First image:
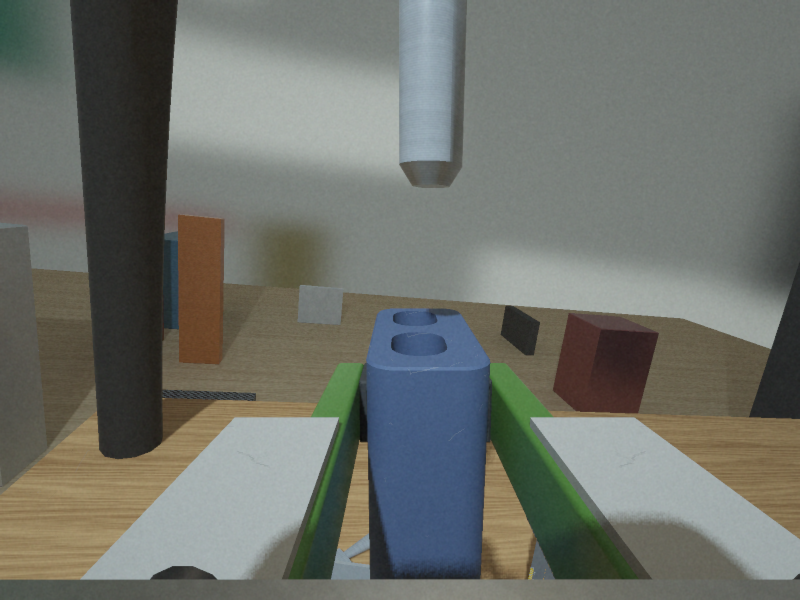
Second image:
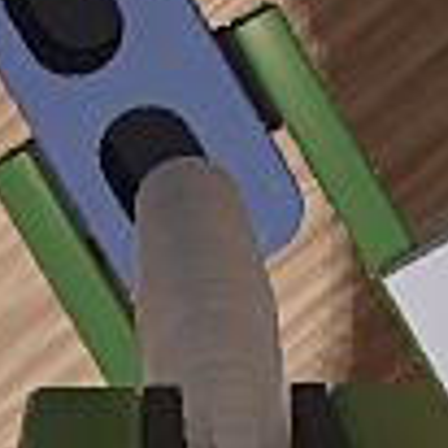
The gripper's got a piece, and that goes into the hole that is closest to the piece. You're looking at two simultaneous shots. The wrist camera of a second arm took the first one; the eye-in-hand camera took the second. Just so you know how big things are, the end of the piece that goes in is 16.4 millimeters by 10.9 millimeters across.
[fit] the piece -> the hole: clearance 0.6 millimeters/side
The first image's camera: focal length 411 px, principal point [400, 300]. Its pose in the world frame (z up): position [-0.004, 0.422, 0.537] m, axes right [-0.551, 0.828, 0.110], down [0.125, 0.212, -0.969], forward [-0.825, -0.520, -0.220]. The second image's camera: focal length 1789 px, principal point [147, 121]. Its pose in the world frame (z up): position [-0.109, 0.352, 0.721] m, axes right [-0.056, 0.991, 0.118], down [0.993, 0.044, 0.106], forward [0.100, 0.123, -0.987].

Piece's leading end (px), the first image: [431, 186]
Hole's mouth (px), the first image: [418, 343]
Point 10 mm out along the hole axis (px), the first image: [418, 298]
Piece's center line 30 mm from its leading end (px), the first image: [433, 22]
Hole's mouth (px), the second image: [160, 174]
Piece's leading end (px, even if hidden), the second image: [190, 228]
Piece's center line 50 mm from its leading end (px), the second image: [212, 361]
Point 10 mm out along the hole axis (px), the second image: [161, 189]
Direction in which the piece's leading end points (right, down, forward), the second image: [-0.01, -0.14, 0.99]
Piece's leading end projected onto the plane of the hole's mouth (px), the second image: [181, 174]
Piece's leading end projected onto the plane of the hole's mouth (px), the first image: [428, 344]
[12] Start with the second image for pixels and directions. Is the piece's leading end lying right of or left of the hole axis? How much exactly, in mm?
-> Right, 2.6 mm
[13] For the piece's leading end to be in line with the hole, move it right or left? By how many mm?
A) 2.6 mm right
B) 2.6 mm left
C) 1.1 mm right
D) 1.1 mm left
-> B
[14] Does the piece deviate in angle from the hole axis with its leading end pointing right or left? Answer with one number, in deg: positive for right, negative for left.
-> 0
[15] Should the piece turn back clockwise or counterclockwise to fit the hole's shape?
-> counterclockwise
